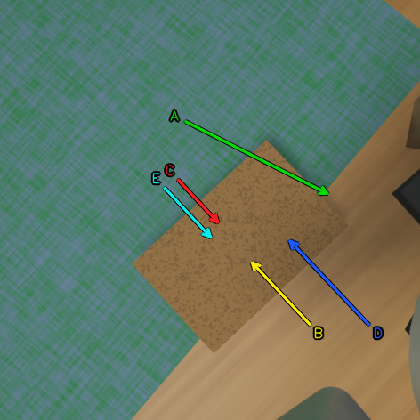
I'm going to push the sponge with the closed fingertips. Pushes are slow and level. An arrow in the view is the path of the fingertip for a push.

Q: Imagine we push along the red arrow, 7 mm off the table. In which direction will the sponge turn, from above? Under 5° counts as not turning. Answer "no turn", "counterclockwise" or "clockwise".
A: no turn
